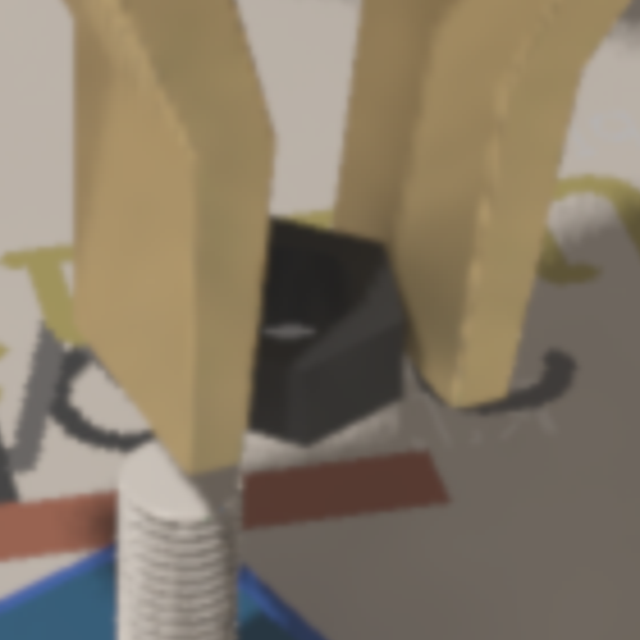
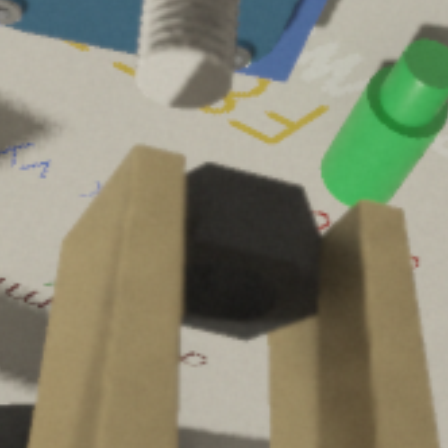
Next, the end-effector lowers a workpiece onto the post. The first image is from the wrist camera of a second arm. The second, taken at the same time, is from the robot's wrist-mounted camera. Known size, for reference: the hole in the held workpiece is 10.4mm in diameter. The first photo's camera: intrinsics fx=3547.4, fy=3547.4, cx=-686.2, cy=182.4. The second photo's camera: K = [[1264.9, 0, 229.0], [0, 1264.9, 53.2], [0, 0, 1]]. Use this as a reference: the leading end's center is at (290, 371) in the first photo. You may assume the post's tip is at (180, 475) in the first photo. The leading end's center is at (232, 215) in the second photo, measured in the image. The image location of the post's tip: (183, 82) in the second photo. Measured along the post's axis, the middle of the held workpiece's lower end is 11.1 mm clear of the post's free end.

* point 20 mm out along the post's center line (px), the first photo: (185, 287)
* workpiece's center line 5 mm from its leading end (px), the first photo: (289, 324)
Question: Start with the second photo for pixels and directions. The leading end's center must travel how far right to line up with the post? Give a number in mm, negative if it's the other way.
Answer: -5.9
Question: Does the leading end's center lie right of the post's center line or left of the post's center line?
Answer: right
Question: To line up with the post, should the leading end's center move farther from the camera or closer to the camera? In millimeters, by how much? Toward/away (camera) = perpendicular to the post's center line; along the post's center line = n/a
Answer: closer, 5.8 mm
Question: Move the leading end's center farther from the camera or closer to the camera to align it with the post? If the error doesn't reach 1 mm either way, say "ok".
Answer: closer
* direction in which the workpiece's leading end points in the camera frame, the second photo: [0.11, -0.76, 0.64]
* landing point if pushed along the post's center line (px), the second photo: (239, 121)
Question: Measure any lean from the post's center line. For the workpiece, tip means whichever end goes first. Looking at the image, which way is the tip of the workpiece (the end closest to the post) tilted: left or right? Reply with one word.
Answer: right
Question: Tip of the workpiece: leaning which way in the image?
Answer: Right
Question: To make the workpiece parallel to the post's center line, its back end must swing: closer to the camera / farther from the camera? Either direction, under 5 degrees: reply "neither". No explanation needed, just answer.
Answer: neither
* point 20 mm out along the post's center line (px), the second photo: (165, 262)
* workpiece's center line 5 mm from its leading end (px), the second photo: (226, 260)
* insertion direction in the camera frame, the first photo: [0.13, 0.78, 0.61]
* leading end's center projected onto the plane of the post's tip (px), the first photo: (285, 474)
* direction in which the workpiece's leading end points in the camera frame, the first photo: [0.19, 0.77, 0.61]
